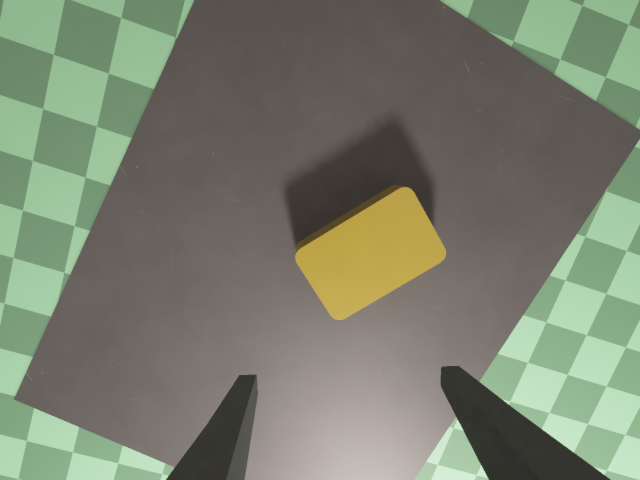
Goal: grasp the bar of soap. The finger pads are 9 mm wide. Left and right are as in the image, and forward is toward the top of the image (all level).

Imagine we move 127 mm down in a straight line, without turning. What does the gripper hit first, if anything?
The bar of soap
